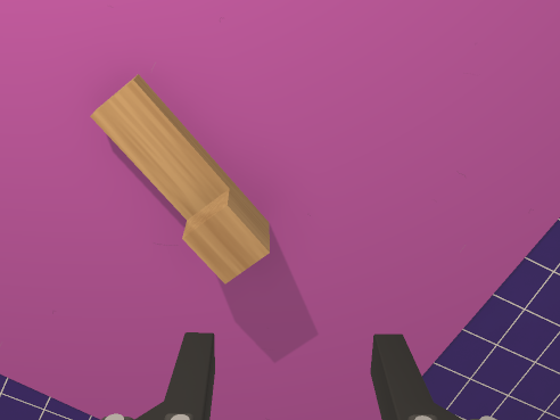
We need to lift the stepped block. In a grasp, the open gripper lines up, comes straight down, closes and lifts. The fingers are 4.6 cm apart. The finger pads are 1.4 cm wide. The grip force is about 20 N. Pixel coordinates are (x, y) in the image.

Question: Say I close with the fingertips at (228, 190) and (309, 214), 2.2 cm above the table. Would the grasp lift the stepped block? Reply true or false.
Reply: false
